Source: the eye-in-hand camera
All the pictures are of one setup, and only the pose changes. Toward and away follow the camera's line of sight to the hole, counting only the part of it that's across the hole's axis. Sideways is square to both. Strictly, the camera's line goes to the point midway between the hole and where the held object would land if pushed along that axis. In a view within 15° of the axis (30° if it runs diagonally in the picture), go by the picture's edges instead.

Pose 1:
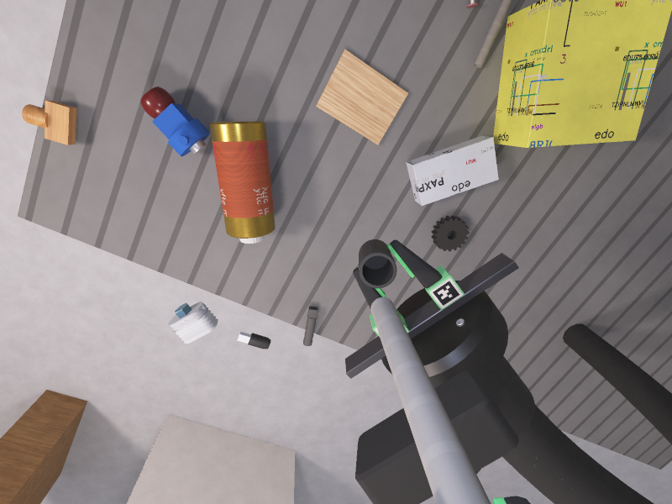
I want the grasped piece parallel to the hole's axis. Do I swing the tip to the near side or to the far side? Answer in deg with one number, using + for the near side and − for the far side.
-6
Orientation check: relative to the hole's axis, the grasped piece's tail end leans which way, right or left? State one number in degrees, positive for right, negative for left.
6
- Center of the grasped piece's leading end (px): [382, 307]
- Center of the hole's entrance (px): [377, 270]
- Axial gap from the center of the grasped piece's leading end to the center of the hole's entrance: 28.1 mm

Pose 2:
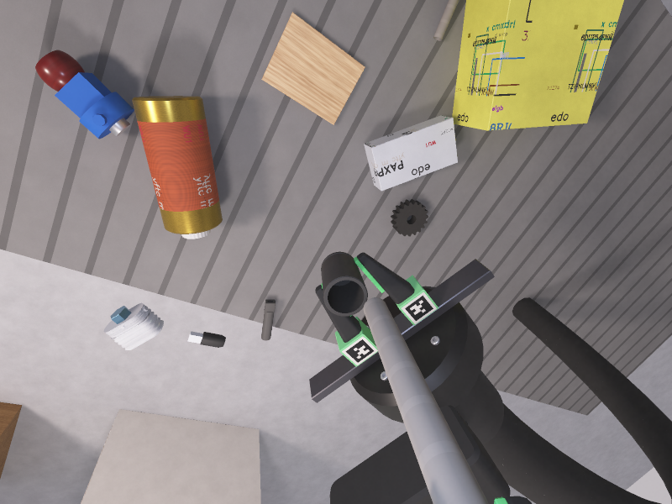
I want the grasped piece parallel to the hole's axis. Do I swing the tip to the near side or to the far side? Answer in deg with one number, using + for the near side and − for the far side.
0
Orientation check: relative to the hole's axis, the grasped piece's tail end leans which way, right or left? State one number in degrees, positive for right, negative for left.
1
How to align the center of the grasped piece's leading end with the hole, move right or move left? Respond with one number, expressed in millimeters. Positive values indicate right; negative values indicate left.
-10.7
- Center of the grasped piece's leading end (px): [374, 307]
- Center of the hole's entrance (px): [345, 297]
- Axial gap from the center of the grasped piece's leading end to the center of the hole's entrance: 2.0 mm

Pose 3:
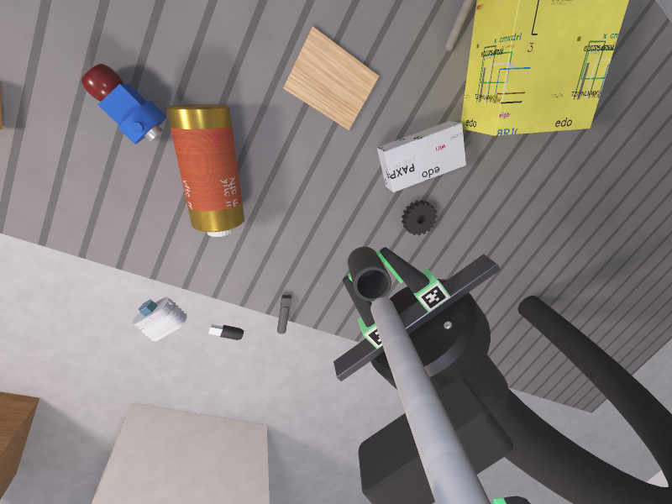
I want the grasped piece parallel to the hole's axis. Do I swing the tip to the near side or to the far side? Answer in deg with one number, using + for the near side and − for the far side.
0
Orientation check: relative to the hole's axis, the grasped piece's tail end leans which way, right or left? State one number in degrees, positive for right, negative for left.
0
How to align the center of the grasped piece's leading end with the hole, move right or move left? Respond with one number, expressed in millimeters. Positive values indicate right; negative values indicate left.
0.0
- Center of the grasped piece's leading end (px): [382, 307]
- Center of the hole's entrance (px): [372, 284]
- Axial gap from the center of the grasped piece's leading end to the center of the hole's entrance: 25.3 mm

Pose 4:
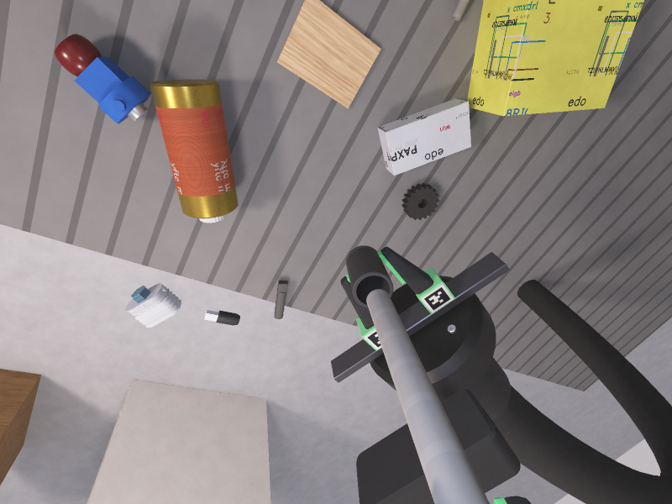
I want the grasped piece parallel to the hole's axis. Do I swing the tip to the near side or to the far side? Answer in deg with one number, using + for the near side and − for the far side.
1
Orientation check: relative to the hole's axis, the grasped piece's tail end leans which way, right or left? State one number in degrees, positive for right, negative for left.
1
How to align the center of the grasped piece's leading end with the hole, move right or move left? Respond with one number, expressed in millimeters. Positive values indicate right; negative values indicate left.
-0.8
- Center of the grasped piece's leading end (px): [378, 299]
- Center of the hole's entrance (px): [373, 290]
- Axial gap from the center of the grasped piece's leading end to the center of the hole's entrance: 12.2 mm

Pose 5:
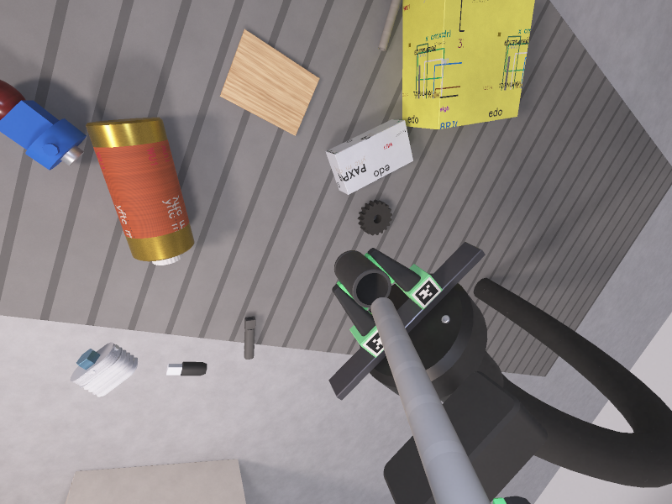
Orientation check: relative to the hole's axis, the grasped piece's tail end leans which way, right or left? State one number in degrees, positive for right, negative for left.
-10
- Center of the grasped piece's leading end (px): [382, 307]
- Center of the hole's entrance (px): [372, 289]
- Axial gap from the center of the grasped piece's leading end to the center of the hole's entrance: 11.4 mm

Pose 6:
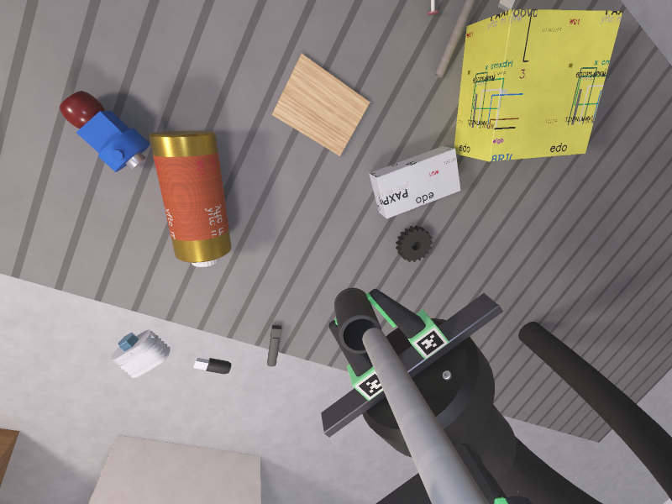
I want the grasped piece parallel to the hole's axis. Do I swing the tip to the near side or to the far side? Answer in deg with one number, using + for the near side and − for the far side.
6
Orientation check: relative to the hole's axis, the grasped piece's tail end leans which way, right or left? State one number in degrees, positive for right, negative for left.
3
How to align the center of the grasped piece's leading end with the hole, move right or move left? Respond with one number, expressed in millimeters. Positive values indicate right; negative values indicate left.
-5.0
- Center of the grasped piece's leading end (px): [373, 338]
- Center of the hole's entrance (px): [360, 335]
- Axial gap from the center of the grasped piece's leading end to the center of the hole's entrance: 1.5 mm
